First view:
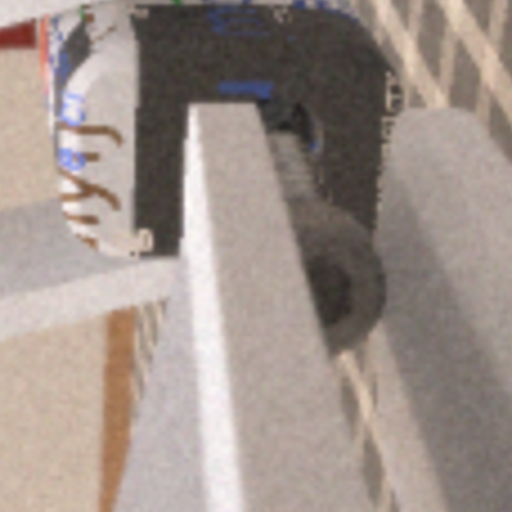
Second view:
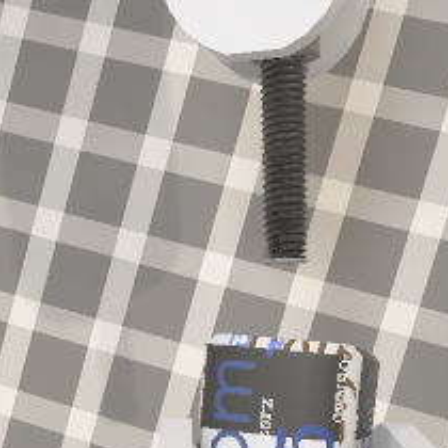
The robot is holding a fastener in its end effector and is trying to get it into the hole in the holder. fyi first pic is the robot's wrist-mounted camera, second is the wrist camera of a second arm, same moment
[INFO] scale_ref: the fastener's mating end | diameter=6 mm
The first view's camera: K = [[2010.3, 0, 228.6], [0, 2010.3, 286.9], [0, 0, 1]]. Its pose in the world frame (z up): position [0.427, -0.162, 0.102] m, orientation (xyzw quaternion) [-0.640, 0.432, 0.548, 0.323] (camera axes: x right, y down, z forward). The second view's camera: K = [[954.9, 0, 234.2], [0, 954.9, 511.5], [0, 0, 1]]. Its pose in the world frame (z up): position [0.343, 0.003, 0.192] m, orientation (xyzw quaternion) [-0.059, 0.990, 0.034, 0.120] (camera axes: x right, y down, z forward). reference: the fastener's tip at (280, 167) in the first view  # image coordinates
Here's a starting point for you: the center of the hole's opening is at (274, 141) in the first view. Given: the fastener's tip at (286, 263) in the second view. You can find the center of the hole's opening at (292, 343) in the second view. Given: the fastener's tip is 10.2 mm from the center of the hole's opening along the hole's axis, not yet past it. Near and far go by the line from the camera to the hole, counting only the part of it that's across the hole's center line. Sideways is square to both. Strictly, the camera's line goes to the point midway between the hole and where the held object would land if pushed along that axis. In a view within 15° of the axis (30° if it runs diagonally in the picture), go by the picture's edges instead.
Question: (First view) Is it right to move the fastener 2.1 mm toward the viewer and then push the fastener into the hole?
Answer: No. That move goes the wrong way. Tilt the fastener's rear end 7° away from the viewer, pivoting on its tip. Move the fastener 2.1 mm away from the viewer. Then guide it straight in.

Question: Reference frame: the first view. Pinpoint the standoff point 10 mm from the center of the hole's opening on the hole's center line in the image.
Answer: (293, 186)

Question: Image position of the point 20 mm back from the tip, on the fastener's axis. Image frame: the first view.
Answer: (302, 246)

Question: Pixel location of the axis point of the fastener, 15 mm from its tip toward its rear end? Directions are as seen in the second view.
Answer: (284, 142)

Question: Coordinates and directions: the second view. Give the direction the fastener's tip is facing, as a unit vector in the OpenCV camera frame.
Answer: [0.03, 0.98, 0.20]

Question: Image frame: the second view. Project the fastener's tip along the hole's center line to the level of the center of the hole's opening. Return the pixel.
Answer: (278, 342)

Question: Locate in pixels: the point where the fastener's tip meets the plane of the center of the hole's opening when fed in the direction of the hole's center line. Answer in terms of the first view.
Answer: (261, 121)
